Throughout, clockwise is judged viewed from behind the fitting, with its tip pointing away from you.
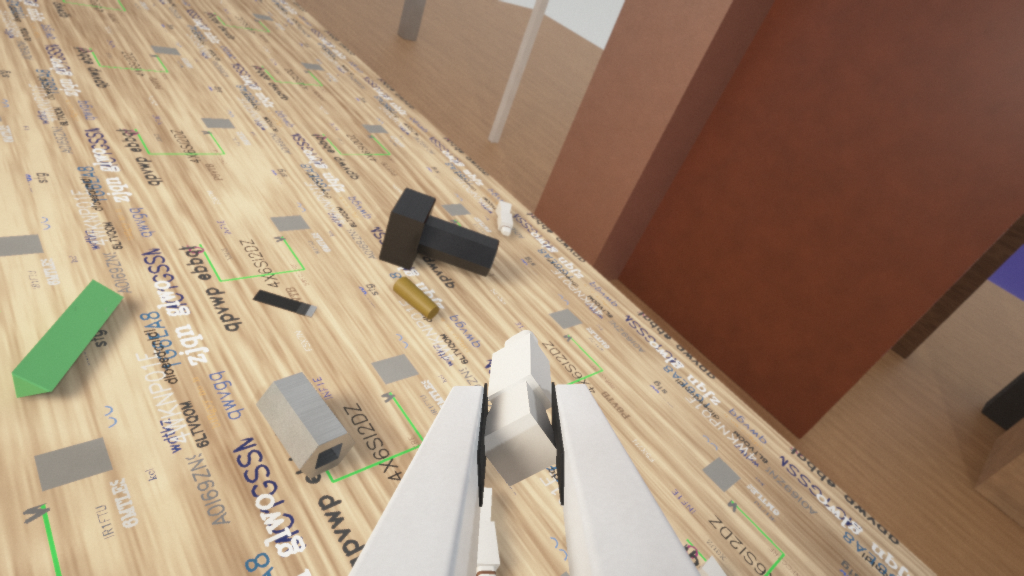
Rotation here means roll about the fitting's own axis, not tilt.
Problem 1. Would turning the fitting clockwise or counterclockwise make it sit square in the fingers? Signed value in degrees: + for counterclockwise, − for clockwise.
-31.3
